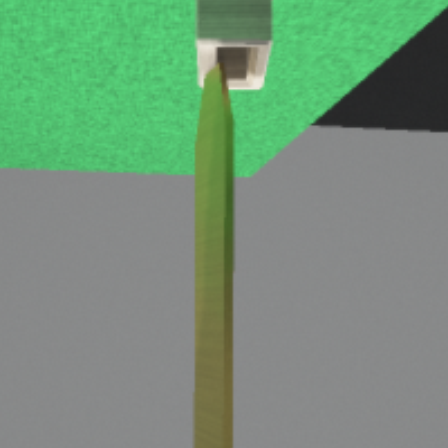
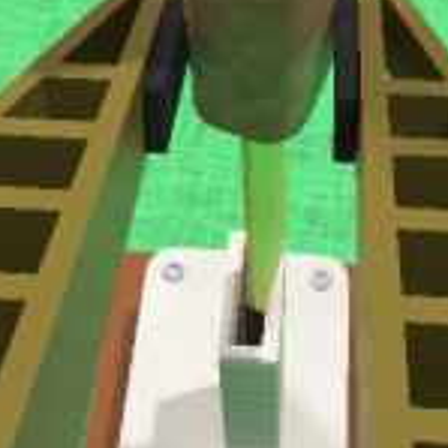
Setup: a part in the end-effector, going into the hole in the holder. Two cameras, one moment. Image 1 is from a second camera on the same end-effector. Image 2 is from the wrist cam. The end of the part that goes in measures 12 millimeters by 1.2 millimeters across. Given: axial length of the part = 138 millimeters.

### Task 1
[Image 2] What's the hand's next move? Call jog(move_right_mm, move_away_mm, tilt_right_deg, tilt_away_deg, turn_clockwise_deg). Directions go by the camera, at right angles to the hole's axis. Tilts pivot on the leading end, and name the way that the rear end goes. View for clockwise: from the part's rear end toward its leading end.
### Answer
jog(-2.3, 0.4, 0, 0, -18)
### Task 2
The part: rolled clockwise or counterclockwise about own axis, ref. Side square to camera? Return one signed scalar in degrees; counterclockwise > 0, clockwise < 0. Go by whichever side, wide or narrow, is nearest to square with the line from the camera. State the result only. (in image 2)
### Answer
-23
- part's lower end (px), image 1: [214, 69]
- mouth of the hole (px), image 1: [232, 68]
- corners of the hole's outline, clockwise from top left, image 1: [216, 49], [251, 49], [246, 85], [215, 85]
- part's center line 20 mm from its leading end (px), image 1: [213, 231]
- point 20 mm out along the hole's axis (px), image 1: [231, 230]
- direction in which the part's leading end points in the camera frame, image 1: [0.01, -1.00, -0.06]
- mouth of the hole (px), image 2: [252, 293]
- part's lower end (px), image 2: [267, 294]
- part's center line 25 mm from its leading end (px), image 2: [266, 203]
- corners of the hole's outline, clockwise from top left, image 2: [243, 244], [269, 246], [262, 344], [234, 343]
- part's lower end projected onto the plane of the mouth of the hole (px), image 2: [267, 294]
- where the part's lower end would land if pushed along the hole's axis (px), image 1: [214, 68]
